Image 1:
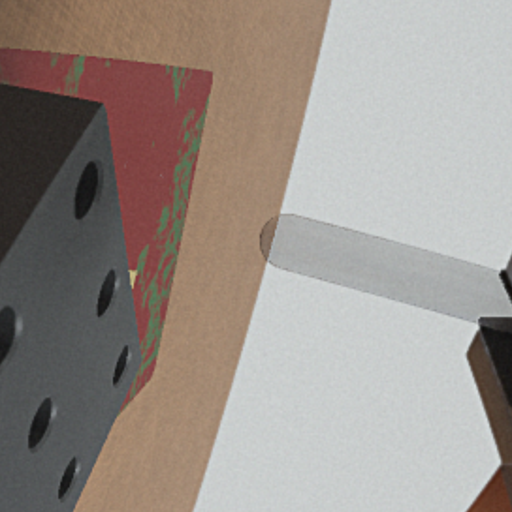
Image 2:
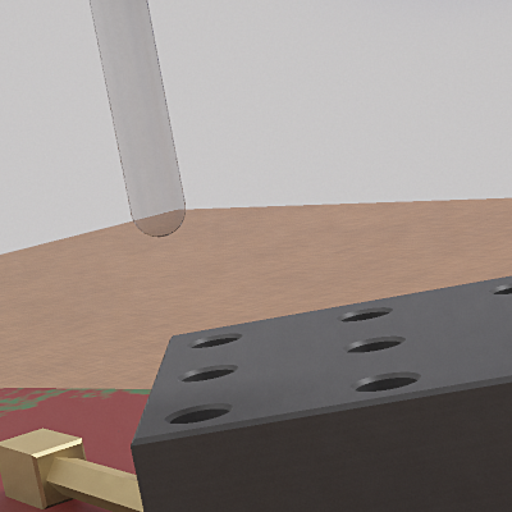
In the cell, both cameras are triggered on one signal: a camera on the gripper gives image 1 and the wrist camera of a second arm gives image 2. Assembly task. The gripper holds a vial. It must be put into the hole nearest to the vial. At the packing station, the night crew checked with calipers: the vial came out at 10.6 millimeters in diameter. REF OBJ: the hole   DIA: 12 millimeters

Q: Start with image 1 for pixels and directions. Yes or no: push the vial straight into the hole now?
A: Yes. It's lined up and straight, so slide it straight in.
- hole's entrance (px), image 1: (89, 191)
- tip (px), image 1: (261, 234)
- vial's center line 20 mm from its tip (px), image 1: (363, 262)
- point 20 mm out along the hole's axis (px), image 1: (183, 215)
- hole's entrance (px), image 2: (198, 413)
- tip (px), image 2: (163, 236)
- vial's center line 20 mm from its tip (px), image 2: (143, 131)
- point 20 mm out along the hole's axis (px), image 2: (179, 314)
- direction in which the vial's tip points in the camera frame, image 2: [0.19, 0.95, 0.23]
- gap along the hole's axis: 35.4 mm
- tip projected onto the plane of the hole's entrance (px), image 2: (197, 413)
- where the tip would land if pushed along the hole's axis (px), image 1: (89, 190)
